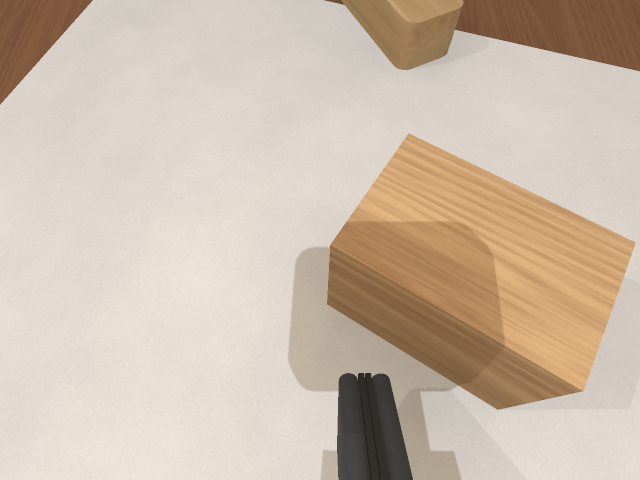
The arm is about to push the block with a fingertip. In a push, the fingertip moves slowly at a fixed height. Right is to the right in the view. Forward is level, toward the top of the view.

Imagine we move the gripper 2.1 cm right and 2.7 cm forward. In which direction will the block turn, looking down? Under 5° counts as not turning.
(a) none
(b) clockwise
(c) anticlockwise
a
